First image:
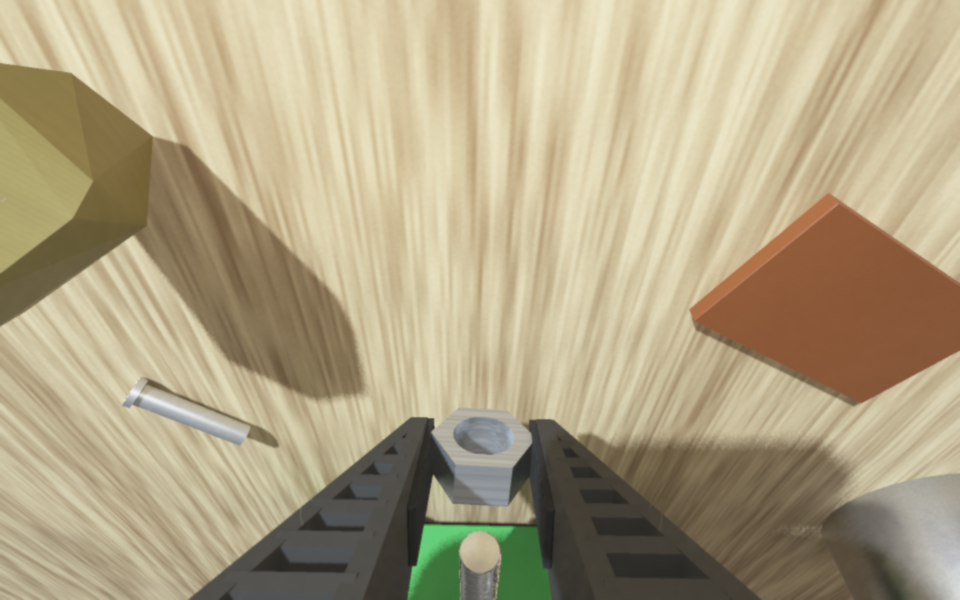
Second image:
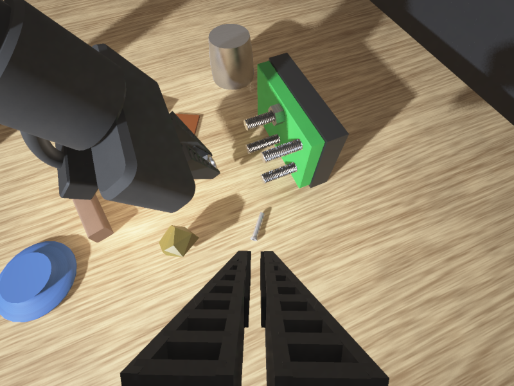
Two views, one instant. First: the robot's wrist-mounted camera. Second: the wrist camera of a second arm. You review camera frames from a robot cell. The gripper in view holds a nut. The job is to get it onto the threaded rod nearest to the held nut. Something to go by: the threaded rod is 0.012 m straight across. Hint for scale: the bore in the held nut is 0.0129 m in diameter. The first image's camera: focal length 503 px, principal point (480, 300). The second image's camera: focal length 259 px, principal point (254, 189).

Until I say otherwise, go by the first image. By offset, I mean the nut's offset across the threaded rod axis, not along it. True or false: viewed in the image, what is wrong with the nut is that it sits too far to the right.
False
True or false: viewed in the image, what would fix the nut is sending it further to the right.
True
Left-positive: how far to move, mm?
-0.7 mm
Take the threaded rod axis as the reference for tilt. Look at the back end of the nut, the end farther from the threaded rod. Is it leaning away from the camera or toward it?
Away
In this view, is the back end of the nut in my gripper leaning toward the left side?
No
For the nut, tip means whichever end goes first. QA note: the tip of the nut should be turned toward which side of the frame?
Right
